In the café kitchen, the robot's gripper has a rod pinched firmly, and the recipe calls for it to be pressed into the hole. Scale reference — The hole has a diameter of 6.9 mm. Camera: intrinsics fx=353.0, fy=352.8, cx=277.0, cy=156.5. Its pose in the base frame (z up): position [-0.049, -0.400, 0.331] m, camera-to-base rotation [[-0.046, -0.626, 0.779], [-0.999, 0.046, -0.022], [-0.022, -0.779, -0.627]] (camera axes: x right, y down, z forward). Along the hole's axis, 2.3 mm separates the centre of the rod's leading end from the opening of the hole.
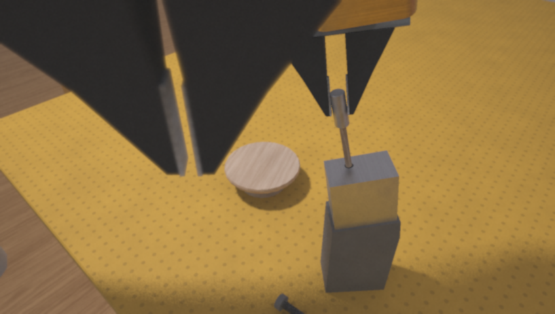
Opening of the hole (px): (348, 165)
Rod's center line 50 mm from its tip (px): (340, 112)
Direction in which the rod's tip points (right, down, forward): [0.24, 0.76, 0.60]
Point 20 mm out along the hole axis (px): (347, 145)
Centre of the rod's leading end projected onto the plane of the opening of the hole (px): (349, 168)
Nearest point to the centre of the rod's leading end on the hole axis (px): (348, 163)
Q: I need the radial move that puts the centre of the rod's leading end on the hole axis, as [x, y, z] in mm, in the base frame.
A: [3.2, -0.6, 0.1]
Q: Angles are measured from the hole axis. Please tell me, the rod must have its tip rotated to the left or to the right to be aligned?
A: To the left.
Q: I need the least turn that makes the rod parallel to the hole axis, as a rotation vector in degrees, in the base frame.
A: [4, -1, 0]
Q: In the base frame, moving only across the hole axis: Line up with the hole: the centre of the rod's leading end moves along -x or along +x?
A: +x
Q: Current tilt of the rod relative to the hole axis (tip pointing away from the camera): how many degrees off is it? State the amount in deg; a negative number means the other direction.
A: 0
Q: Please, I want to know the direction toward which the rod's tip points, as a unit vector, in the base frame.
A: [-0.02, -0.22, -0.98]
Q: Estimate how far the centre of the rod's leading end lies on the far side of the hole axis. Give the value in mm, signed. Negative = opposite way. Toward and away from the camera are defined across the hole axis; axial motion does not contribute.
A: -3.3
